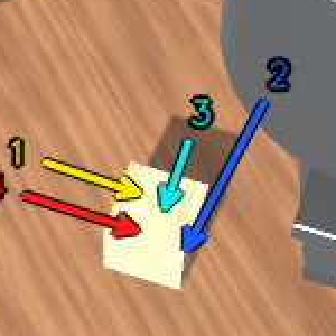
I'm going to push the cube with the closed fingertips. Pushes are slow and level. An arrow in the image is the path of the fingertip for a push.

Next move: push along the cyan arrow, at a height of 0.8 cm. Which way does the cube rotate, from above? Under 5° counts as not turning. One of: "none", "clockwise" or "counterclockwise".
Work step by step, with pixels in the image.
The push goes from (188, 141) to (164, 206).
In the image, it goes mostly down.
The center of mass is at (155, 226). Projected to the push's height, it's at (155, 231).
The push's line passes through the center of mass.
Pushing down, through the center of mass, slides it with almost no turn.
Answer: none
